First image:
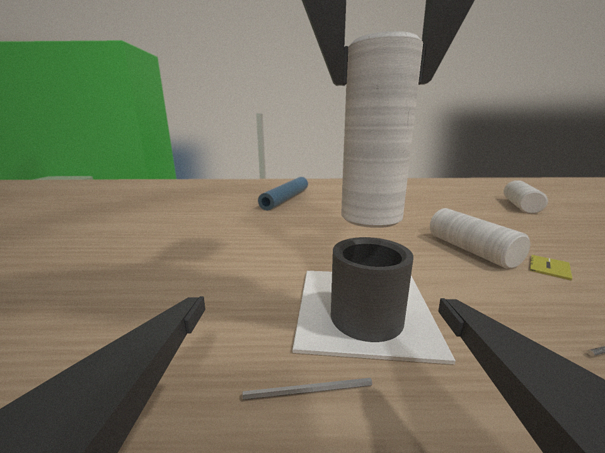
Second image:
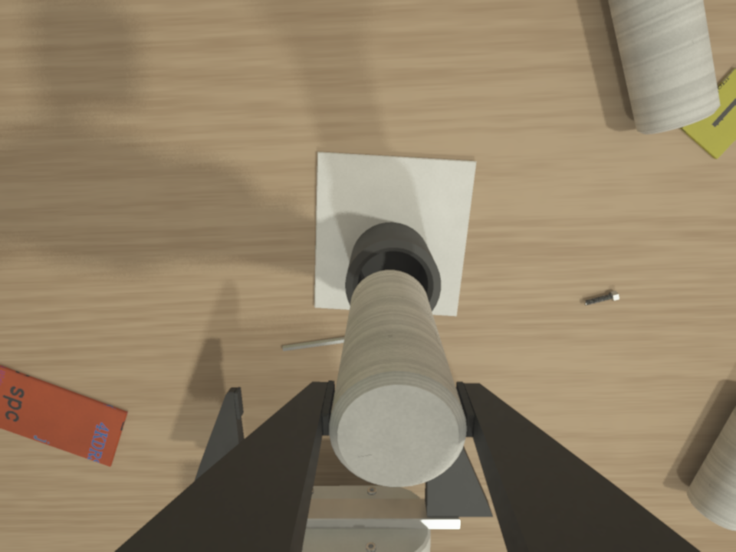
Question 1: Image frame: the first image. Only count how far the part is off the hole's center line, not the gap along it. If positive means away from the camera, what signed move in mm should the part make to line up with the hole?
+1.8 mm
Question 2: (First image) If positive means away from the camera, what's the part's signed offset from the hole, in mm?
-1.8 mm
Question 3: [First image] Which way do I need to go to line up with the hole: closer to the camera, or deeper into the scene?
Deeper into the scene.
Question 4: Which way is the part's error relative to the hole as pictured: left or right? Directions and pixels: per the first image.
Left
